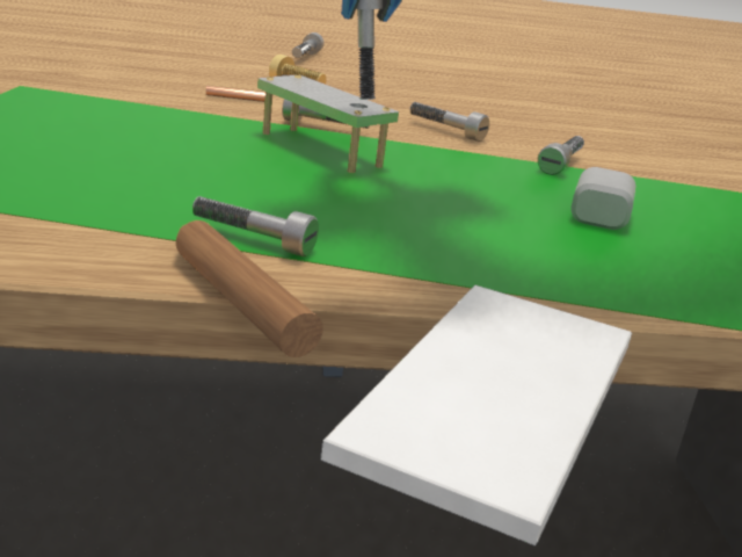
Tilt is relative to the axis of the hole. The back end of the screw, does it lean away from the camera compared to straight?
Yes
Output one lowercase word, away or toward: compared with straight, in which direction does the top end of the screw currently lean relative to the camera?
away
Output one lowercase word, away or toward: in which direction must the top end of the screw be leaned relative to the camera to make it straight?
toward
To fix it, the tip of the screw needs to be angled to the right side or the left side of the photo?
It needs to be angled to the left side.
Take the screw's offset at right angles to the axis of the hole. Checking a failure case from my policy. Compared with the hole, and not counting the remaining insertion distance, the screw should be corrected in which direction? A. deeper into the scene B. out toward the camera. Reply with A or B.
A
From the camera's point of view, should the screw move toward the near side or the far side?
Toward the far side.
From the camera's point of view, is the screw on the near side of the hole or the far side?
The near side.
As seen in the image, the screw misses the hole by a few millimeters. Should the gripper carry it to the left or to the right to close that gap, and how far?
To the left, 4.5 mm
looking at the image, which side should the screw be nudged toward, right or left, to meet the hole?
left
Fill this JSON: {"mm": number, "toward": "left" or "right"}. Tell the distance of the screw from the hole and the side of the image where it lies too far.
{"mm": 4.5, "toward": "right"}
